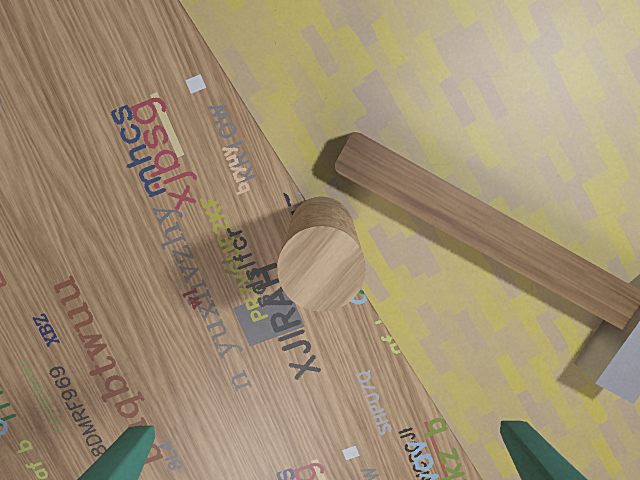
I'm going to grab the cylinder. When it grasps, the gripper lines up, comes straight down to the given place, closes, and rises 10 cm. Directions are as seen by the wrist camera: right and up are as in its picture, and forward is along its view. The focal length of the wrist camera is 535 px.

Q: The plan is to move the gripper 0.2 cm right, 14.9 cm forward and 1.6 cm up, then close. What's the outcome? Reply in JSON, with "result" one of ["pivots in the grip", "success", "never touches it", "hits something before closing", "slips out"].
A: {"result": "slips out"}
